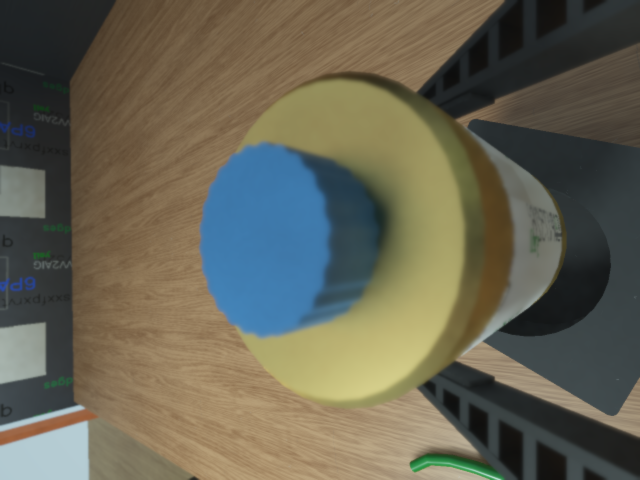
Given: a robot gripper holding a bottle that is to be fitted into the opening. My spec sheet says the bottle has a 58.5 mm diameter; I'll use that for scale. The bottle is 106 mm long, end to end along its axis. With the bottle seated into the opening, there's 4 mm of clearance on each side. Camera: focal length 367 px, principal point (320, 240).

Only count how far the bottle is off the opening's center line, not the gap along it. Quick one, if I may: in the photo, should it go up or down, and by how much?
Down, 8 mm
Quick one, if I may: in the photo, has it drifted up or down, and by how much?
Up, 8 mm
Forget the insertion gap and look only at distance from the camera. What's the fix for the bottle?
Move it toward the camera.
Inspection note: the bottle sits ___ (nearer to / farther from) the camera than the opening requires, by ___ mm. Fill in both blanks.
Farther from, 3 mm
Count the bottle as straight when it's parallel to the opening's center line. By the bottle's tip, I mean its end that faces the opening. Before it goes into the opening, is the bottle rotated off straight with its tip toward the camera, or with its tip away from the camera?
It's rotated with its tip away from the camera.
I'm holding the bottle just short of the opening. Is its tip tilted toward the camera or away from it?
Away from the camera.
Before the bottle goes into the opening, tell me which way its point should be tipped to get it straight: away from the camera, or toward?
Toward
